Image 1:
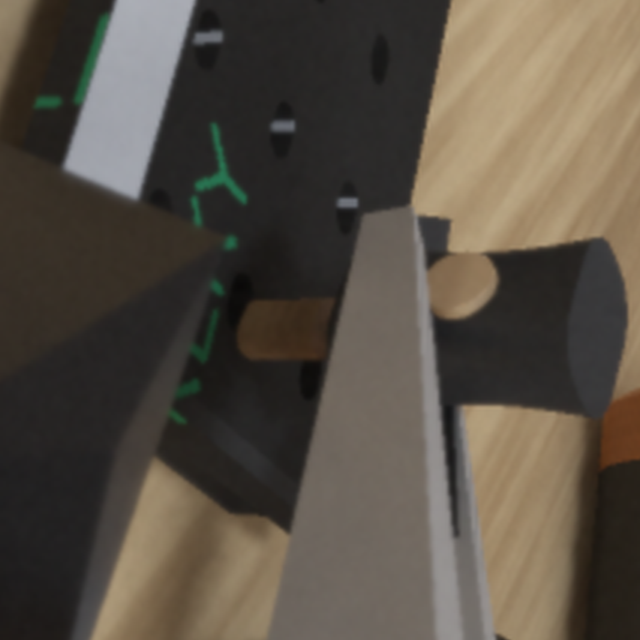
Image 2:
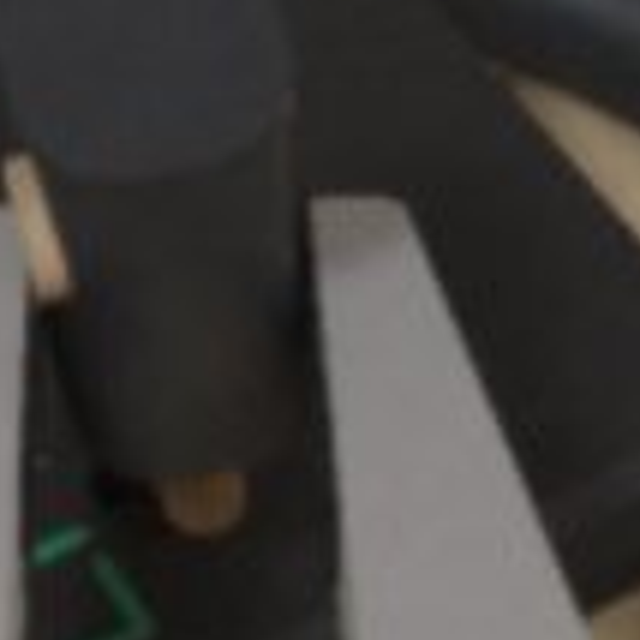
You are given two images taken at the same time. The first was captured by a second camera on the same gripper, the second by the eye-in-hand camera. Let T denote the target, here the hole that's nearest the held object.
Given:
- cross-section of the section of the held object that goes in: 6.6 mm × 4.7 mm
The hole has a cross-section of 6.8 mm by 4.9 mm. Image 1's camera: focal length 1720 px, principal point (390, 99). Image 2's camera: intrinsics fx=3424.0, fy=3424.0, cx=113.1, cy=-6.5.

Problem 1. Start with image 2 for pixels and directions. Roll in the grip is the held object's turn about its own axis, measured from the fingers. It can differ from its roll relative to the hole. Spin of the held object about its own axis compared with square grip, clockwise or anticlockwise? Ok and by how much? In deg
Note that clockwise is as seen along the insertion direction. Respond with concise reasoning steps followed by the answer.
Across its tip, its midline runs from (161, 498) to (239, 477)
Square in the fingers, that would run from (160, 490) to (241, 485)
So it's rolled about 13° anticlockwise
So: Anticlockwise, 13°

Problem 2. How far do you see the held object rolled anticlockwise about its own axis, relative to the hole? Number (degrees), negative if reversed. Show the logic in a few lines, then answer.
Across its tip, its midline runs from (161, 498) to (239, 477)
Matched to the hole, that would run from (165, 506) to (235, 469)
So it's rolled about 15° clockwise
So: -15

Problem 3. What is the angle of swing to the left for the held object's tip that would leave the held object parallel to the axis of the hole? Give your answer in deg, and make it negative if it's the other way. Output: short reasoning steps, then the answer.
Tip at (200, 488)
30 mm back along its center line: (154, 158)
If it were straight, that would be at (178, 147)
The difference has a component of 24.3 px to the left
At about 19.68 px/mm, that's 24.3 / 19.68 = 1.2 mm
Its tail end leans asin(1.2 / 30) = 2° that way, so its tip points to the right
So: 2
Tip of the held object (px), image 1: (251, 329)
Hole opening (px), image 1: (240, 302)
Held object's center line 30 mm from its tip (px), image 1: (509, 327)
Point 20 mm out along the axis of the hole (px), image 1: (412, 303)
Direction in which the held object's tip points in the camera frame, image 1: [-0.89, 0.07, 0.45]
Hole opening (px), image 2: (139, 493)
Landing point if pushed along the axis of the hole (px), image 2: (200, 491)
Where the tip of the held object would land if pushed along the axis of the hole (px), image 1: (249, 329)
